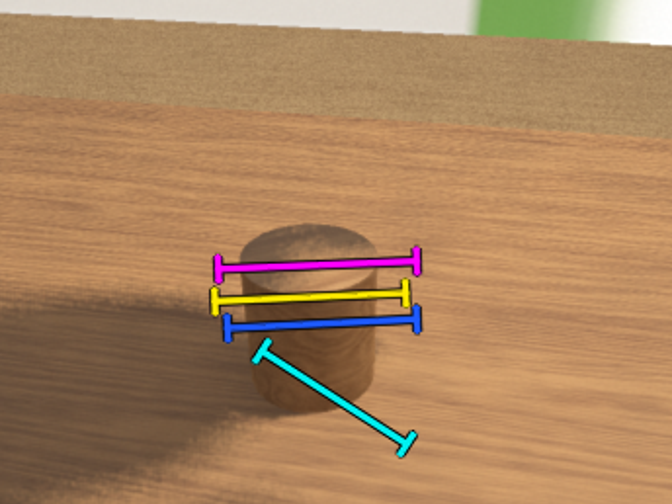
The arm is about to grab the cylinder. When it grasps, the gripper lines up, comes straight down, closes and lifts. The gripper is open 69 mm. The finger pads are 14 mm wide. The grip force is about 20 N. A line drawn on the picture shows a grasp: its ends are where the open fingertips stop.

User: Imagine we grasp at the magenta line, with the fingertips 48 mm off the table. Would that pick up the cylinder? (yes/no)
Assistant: yes
